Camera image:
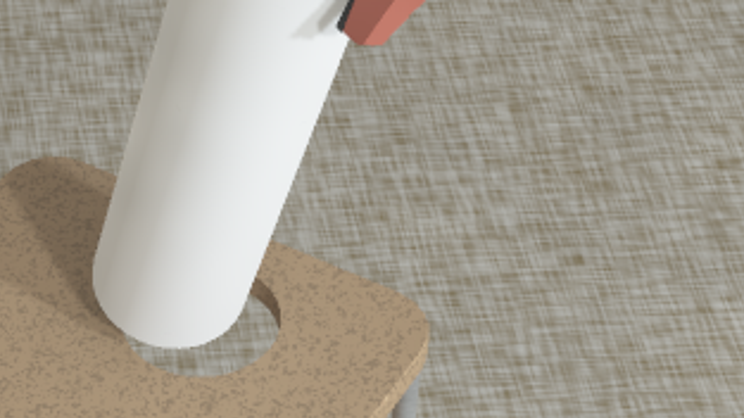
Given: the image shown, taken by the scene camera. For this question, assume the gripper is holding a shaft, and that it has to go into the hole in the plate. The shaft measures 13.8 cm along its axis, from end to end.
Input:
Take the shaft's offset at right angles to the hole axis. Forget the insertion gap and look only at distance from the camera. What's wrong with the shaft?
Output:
Too far from the camera.
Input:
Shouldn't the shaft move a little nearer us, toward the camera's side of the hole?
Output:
Yes
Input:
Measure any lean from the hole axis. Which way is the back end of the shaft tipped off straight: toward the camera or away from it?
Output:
The back end is tipped toward the camera.
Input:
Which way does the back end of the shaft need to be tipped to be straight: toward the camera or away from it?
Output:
The back end needs to be tipped away from the camera.
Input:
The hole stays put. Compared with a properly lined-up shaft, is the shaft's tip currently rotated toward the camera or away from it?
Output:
The tip is rotated 14° away from the camera.
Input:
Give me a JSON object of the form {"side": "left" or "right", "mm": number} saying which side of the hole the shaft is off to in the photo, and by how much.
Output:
{"side": "left", "mm": 6.6}
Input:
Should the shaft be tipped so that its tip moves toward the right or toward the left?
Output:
Its tip should move toward the right.
